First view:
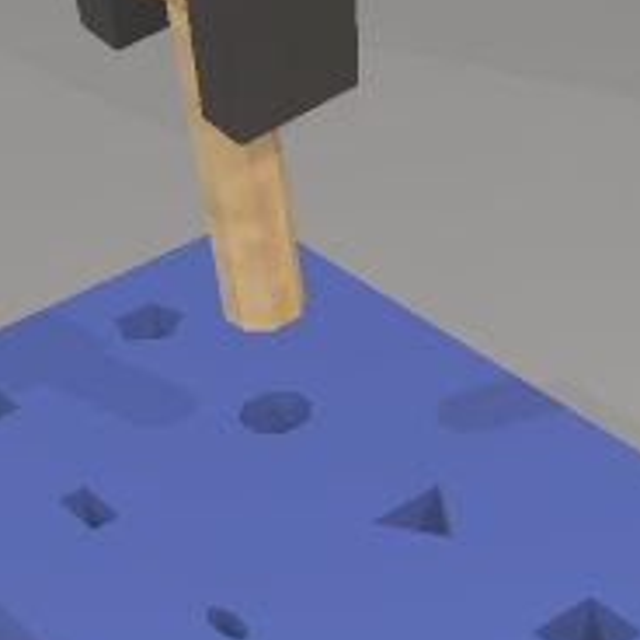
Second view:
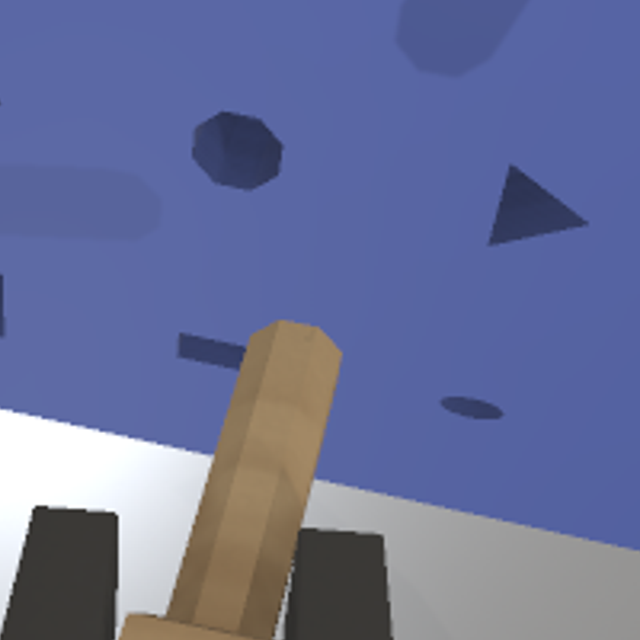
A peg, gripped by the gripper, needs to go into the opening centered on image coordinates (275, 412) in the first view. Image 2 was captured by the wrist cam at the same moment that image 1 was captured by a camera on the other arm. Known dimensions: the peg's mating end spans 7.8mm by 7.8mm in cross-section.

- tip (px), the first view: (265, 310)
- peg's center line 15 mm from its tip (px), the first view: (242, 172)
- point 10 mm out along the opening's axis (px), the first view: (262, 335)
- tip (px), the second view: (294, 356)
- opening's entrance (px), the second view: (237, 151)
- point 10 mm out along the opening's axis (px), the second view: (212, 221)
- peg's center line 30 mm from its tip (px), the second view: (218, 635)
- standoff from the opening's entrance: 19.2 mm
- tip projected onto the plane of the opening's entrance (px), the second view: (333, 214)
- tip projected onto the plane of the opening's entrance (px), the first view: (291, 465)

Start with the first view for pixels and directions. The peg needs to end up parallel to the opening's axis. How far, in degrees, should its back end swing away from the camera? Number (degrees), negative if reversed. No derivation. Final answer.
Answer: 0.0

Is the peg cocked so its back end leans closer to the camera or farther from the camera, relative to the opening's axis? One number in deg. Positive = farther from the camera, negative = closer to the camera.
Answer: 0.0

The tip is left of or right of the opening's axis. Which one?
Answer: right

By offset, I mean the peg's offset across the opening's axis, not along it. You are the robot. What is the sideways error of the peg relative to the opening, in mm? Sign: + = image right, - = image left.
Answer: +0.7 mm

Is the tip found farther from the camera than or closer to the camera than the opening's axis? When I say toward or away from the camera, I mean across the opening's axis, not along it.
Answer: closer

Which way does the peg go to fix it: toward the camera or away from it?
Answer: Away from the camera, 10.6 mm.
